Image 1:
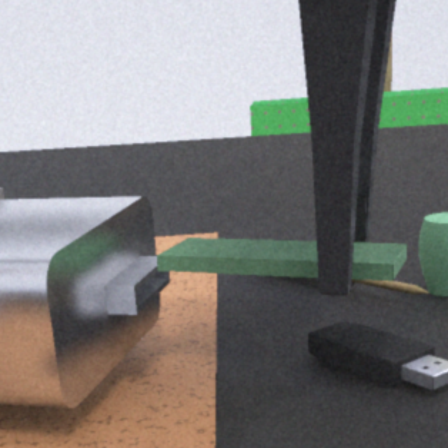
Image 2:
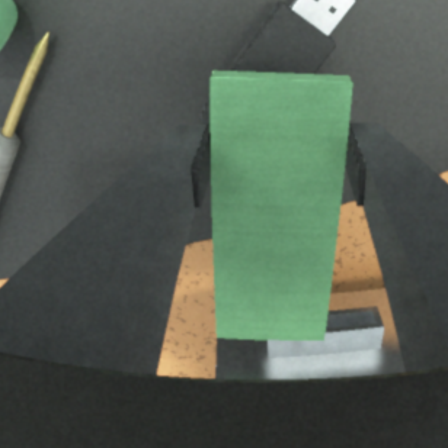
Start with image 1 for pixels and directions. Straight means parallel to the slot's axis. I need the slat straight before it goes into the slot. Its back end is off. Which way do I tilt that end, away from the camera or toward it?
Away from the camera.
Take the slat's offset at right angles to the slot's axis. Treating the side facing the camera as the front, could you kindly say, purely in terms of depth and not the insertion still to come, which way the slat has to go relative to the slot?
Toward the front
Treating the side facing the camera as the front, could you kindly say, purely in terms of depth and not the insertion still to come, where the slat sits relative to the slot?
Behind it
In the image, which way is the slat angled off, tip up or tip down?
Tip up
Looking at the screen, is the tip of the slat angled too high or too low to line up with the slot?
Too high
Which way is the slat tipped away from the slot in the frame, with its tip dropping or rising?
rising
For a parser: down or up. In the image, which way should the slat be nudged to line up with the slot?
down
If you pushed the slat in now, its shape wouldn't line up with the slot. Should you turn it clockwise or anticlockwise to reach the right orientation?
Turn it anticlockwise.
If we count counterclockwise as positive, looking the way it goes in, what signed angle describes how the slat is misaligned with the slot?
-4°
